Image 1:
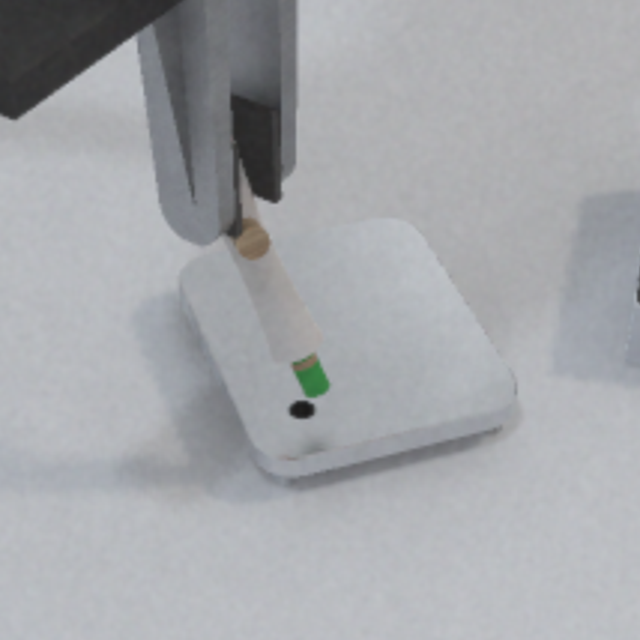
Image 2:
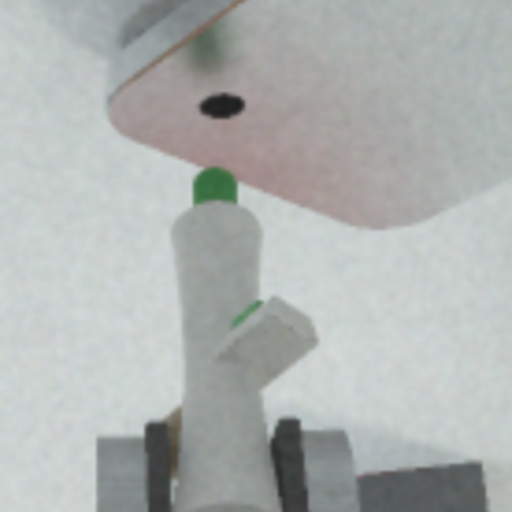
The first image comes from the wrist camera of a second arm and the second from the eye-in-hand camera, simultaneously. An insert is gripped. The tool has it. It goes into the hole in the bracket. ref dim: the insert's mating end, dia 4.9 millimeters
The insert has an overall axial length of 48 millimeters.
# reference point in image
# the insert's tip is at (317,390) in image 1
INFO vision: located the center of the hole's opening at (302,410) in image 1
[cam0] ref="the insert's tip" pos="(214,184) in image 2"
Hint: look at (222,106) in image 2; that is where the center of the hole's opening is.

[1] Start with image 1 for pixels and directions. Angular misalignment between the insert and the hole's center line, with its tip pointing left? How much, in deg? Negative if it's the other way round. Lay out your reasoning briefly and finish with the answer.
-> Tip at (317,390)
30 mm back along its center line: (249,245)
If it were straight, that would be at (315,251)
The difference has a component of 66.1 px left
At about 6.07 px/mm, that's 66.1 / 6.07 = 10.9 mm
Its back end leans asin(10.9 / 30) = 21° that way, so its tip points right
Final answer: -21
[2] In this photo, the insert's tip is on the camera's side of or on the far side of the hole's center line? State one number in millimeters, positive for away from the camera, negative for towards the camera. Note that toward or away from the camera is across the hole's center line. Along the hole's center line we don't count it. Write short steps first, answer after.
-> Image 1: tip at (317,390), hole at (302,410)
Image 2: tip at (214,184), hole at (222,106)
Let g be the gap along the axis, d the offset away from image 1's camera, and s the offset to the right in image 1
s ≈ 2.9 mm
In image 1 it looks 3.4 mm out along the axis: 0.74 g + 0.67 d = 3.4
In image 2 it looks 8.4 mm out along the axis: 0.85 g - 0.25 d + 0.47 s = 8.4
Solving: g = 7.4 mm, d = -3.1 mm
Final answer: -3.1
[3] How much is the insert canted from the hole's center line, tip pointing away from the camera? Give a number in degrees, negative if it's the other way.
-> -11
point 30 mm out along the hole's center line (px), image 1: (298,276)
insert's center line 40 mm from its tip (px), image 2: (225,462)
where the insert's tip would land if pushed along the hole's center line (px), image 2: (211,126)
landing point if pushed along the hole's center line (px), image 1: (318,421)
